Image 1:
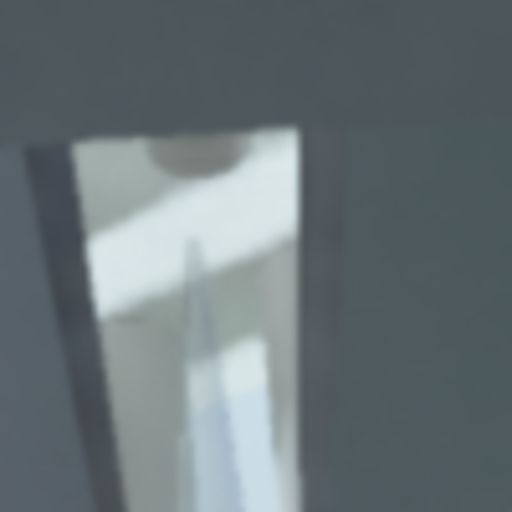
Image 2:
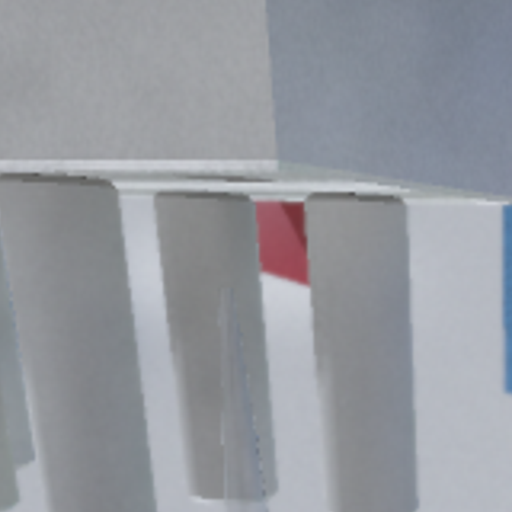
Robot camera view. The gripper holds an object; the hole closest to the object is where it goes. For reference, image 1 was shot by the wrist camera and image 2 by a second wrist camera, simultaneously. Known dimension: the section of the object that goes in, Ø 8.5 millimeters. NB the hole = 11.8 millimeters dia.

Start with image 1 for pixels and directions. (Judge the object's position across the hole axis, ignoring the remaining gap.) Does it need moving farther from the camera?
No.
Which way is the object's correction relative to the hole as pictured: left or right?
Right
